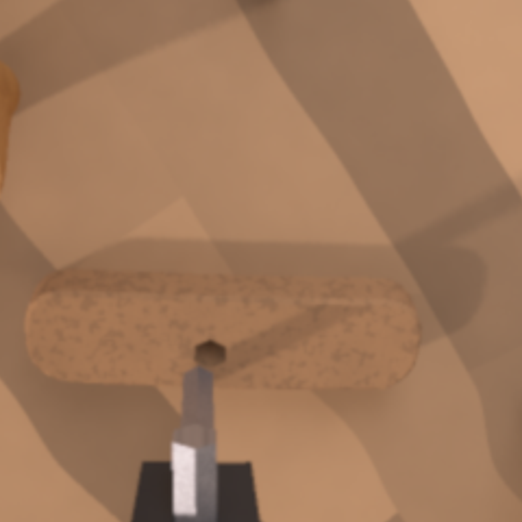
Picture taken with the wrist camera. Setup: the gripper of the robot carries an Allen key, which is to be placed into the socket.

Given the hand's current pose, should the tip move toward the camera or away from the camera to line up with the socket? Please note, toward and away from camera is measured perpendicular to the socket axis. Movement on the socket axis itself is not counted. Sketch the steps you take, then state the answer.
Tip at (198, 379), socket at (210, 354)
Gap along the axis ≈ 1.7 mm
Pushed straight in, it lands at (198, 375)
Its miss has a component of 21.6 px away from the camera
Scale that way ≈ 3.3 px/mm
Offset = 21.6 / 3.3 = 6.5 mm
Final answer: Toward

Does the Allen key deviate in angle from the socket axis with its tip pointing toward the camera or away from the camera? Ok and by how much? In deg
Away, 9°
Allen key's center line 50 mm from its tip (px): (196, 497)
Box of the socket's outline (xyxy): [194, 339, 226, 368]
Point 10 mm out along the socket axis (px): (210, 378)
